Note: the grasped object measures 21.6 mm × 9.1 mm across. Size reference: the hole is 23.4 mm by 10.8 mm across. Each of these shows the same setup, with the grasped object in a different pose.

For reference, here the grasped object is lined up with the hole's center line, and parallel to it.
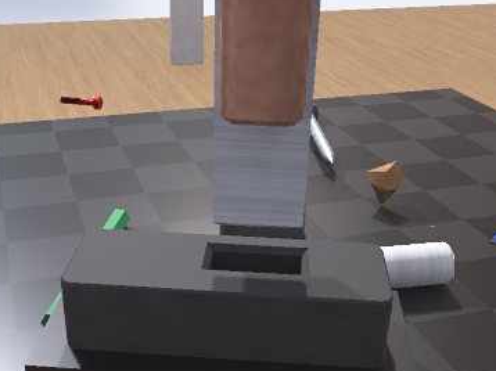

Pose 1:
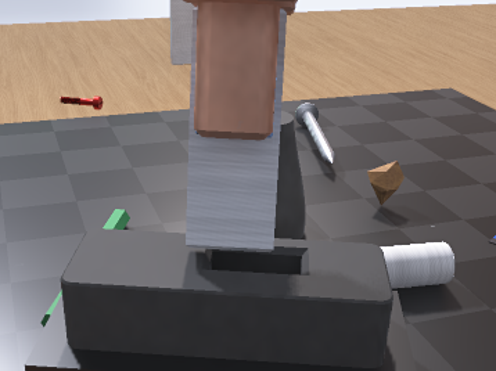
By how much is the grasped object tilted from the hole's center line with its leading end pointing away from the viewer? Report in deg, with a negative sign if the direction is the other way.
-17

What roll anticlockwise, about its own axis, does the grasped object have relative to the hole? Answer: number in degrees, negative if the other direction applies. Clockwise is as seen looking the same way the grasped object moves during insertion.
0

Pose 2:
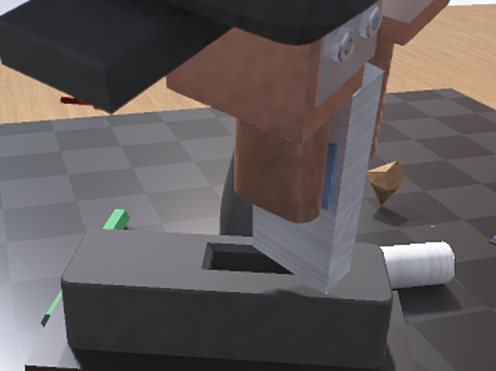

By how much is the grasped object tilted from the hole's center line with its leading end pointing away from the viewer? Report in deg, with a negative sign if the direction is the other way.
+21

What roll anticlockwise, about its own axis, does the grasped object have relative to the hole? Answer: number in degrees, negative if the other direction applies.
-38

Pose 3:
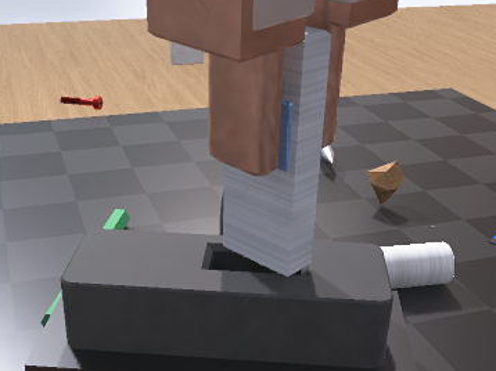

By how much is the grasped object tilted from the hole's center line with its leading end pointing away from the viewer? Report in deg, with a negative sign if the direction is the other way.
0

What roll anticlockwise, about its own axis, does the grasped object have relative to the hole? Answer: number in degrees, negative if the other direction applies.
-39

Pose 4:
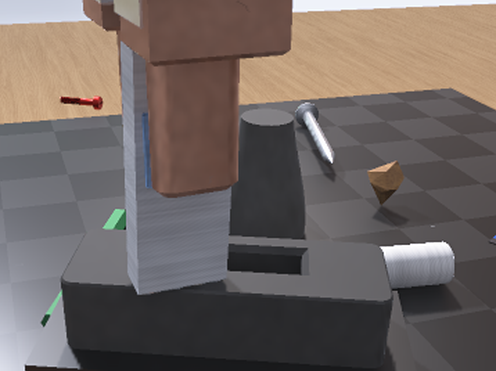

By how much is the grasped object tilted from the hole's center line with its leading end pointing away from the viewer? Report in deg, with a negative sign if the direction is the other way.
+3

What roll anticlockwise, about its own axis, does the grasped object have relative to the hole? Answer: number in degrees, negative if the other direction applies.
+27
